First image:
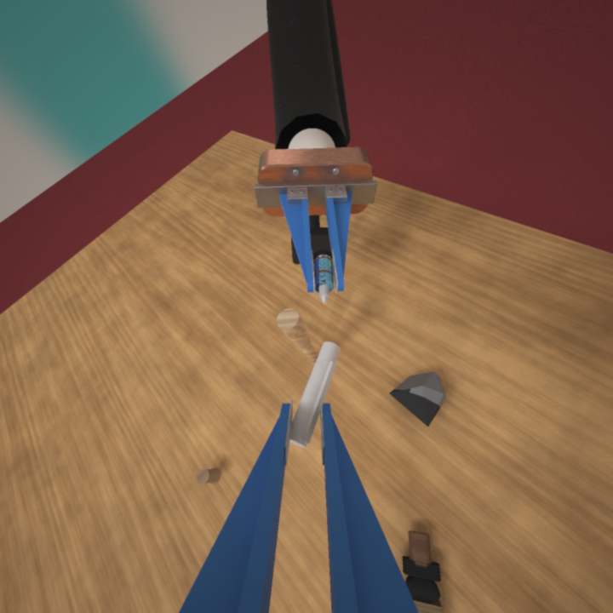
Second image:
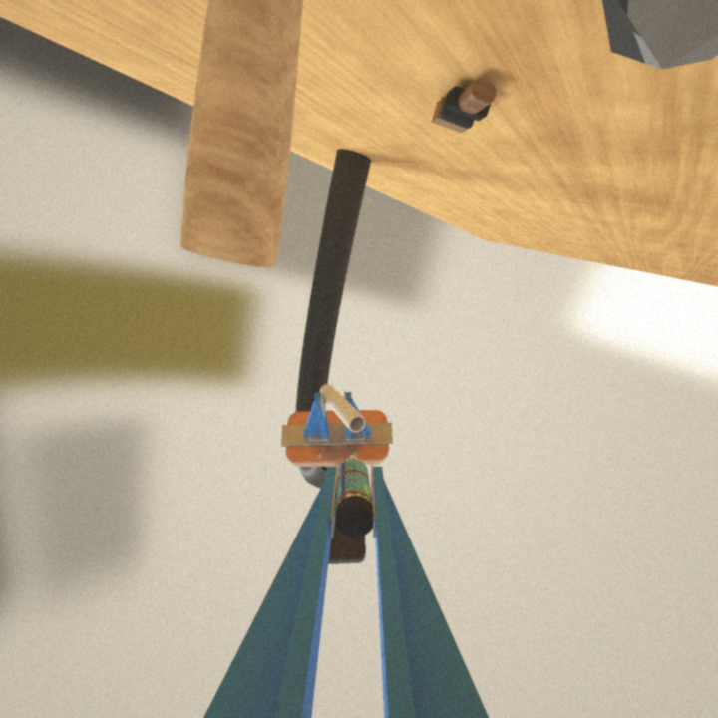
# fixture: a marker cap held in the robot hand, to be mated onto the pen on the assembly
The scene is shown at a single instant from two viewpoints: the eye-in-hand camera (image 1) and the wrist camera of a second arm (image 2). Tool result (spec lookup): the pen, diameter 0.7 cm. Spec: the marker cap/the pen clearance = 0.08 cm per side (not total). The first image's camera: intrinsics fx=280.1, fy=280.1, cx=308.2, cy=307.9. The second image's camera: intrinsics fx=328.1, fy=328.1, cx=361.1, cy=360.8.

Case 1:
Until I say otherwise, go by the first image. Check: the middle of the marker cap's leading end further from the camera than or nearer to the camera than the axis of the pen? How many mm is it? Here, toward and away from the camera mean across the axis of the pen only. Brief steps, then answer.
The first image: leading end at (331, 346), pen at (324, 302)
The second image: leading end at (357, 423), pen at (352, 456)
Let g be the gap along the axis, d the offset away from the first image's camera, and s the offset to the right in the first image
s ≈ 3.5 mm
In the first image it looks 25.9 mm out along the axis: 0.8 g + 0.6 d - 0.01 s = 25.9
In the second image it looks 17.7 mm out along the axis: 0.52 g + 0.85 d - 0.09 s = 17.7
Solving: g = 30.5 mm, d = 2.5 mm
=> 2.5 mm further

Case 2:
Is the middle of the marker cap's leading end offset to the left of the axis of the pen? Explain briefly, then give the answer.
Leading end at (331, 346), pen at (324, 302)
Gap along the axis ≈ 30.5 mm
Pushed straight on, it lands at (329, 305)
Its miss has a component of 5.3 px to the right
Scale that way ≈ 1.53 px/mm
Offset = 5.3 / 1.53 = 3.5 mm
=> no

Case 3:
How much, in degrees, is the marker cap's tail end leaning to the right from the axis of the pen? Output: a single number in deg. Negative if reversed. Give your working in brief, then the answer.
Leading end at (331, 346)
50 mm back along its center line: (300, 430)
If it were straight, that would be at (335, 437)
The difference has a component of 35.5 px to the left
At about 2.02 px/mm, that's 35.5 / 2.02 = 17.6 mm
Its tail end leans asin(17.6 / 50) = 21° that way, so its leading end points to the right
=> -21
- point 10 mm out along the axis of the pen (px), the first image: (324, 315)
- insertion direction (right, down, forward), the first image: [0.01, -0.81, 0.59]
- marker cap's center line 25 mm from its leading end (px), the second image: (342, 407)
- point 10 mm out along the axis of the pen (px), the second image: (351, 446)
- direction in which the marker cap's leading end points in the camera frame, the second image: [0.40, 0.25, -0.88]
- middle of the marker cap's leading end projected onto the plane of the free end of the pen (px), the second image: (359, 451)
